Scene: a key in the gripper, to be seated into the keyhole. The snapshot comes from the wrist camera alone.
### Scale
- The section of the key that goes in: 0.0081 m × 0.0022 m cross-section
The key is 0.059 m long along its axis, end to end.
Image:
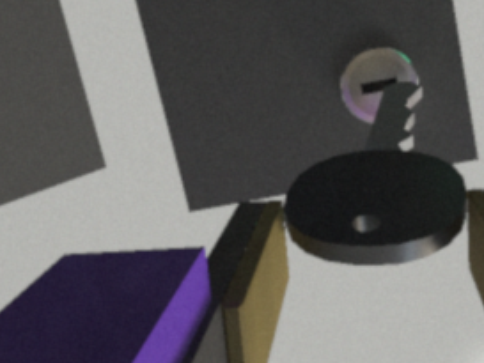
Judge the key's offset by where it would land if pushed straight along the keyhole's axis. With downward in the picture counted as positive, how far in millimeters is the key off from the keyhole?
-1.4 mm
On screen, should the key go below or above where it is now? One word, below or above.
below
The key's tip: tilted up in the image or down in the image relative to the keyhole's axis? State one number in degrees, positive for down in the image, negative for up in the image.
-15
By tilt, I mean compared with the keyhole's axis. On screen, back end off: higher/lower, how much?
Lower, 15°
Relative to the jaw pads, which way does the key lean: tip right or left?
Right
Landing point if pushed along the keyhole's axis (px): (402, 80)
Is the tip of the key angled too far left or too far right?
Too far right
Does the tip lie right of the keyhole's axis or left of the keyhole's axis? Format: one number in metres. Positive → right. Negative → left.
0.0052
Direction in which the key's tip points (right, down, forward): [0.17, -0.46, 0.87]
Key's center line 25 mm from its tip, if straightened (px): (414, 105)
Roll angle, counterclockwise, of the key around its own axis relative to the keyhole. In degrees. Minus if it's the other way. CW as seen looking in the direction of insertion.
-7
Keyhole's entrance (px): (379, 86)
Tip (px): (405, 86)
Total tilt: 18°
